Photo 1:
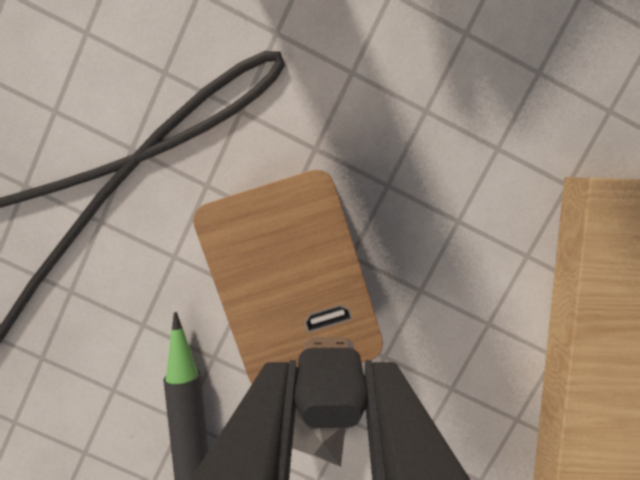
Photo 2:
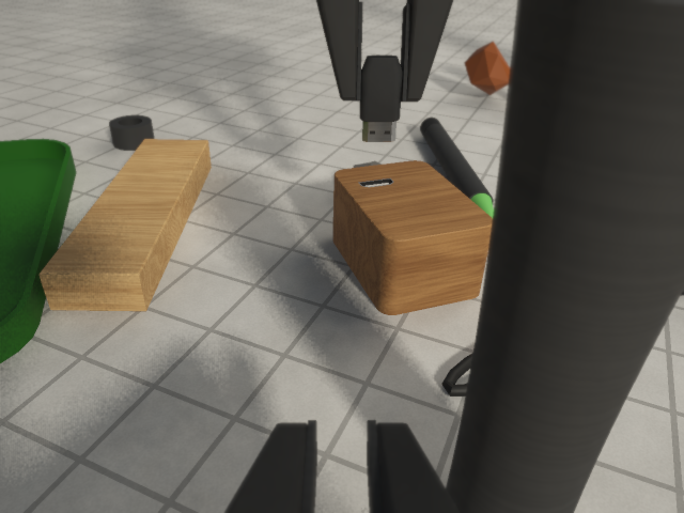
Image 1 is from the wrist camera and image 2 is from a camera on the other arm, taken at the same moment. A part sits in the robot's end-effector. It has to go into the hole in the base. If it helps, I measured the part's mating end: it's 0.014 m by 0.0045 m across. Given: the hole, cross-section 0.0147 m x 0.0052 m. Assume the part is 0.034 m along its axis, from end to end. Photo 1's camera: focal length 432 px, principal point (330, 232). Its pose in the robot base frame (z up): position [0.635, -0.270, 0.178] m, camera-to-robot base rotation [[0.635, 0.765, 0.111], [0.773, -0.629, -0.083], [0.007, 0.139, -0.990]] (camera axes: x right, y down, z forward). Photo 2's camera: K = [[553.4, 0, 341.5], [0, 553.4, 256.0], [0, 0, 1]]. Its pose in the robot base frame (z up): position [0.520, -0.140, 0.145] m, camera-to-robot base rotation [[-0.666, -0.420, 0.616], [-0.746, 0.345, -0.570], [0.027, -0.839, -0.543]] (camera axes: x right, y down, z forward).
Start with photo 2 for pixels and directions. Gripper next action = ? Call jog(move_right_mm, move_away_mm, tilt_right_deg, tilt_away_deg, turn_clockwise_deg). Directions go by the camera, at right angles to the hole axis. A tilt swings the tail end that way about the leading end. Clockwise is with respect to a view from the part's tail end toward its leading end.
jog(0.5, -1.2, 1, -3, -17)
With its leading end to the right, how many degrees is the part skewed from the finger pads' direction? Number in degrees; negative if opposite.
+1.5
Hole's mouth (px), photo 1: (327, 317)
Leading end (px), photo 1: (328, 344)
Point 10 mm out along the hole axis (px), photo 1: (327, 328)
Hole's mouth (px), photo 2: (377, 183)
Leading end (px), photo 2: (378, 140)
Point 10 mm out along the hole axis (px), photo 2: (378, 161)
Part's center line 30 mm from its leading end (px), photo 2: (381, 66)
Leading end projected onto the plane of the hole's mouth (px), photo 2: (376, 181)
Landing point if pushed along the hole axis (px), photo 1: (328, 321)
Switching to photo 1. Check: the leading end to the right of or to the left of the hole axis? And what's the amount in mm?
0 mm
